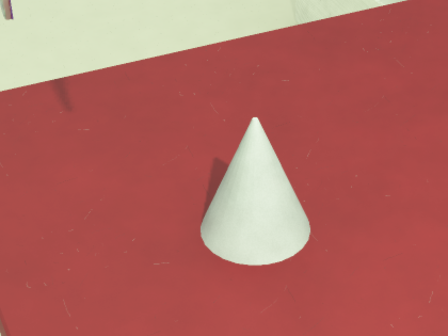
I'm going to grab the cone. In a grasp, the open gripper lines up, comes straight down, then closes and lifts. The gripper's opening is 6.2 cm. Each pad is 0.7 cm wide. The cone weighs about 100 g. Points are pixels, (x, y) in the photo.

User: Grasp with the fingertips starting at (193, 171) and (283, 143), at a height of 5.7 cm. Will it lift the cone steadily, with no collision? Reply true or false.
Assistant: true
